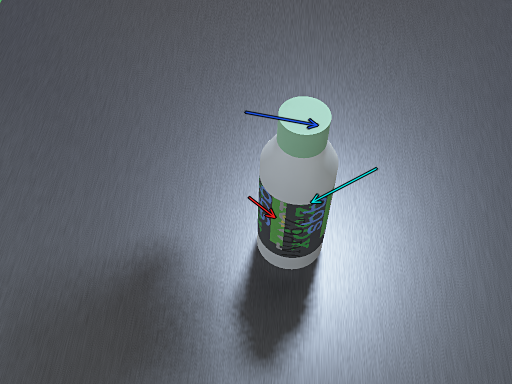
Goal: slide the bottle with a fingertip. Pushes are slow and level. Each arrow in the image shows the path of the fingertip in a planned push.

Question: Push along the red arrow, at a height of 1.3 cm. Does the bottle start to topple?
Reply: No
